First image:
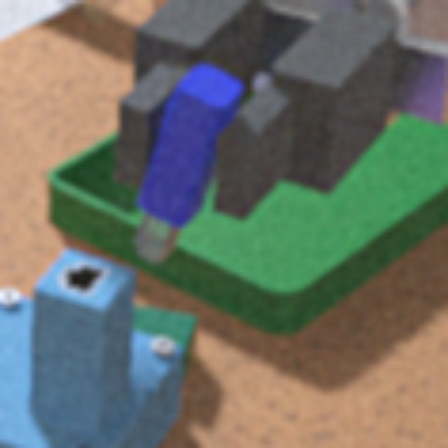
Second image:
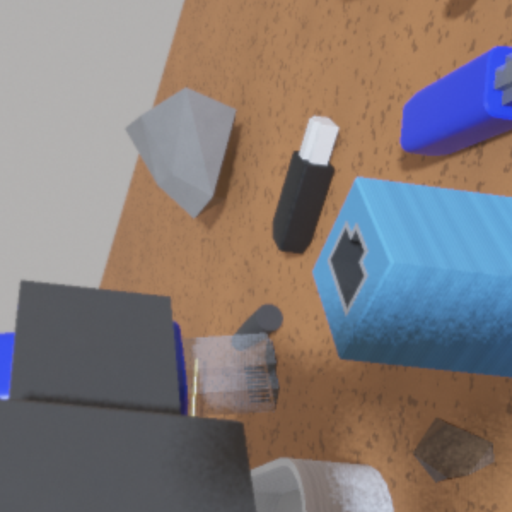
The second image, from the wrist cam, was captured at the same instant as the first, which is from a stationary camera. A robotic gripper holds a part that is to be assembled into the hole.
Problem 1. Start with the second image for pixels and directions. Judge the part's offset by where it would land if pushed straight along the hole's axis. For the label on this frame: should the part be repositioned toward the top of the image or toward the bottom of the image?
Top

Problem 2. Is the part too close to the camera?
No.

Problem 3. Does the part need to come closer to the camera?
Yes.

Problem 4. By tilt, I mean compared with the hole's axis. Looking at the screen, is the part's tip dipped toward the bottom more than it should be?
No

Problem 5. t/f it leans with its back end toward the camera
false

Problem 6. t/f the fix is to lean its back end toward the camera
true

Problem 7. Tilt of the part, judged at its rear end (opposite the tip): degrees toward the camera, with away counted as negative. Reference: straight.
-9°
